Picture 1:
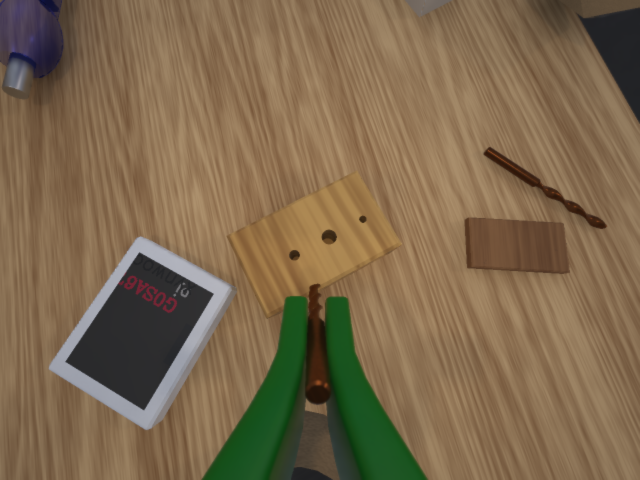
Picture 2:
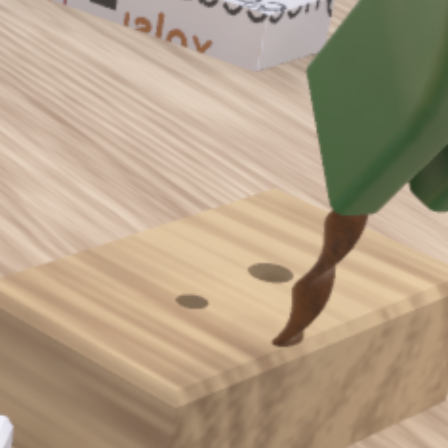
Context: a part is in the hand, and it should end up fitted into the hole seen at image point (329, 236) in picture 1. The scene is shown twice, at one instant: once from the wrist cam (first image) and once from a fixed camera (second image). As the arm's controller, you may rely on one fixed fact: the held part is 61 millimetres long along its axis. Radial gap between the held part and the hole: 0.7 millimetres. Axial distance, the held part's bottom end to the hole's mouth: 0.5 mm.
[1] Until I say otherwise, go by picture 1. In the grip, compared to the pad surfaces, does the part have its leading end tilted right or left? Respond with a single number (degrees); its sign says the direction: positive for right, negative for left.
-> -1
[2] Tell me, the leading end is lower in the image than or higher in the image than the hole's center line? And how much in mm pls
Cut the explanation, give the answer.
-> lower, 18.7 mm
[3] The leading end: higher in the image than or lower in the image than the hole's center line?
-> lower
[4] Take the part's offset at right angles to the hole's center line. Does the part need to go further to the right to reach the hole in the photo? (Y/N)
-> Y
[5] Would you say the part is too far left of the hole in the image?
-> Yes
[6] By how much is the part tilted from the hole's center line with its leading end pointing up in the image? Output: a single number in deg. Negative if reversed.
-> 21
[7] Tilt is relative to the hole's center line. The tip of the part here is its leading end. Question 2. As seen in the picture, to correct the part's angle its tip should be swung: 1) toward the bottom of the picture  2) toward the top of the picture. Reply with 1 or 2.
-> 1
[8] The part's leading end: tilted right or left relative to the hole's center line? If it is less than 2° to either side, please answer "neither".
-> neither
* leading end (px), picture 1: (314, 286)
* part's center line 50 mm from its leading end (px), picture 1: (317, 360)
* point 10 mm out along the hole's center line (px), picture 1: (330, 230)
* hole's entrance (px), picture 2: (270, 272)
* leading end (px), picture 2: (287, 340)
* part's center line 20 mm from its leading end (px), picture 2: (347, 217)
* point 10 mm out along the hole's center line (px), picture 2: (286, 199)
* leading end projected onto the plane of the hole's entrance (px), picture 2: (286, 343)
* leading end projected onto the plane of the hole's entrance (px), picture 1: (314, 286)
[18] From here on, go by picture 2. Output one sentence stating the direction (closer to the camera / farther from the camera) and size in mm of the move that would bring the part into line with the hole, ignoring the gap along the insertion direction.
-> Move it 19.1 mm farther from the camera.
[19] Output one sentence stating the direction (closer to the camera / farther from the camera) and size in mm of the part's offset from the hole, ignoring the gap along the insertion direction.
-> The part is 19.1 mm closer to the camera.
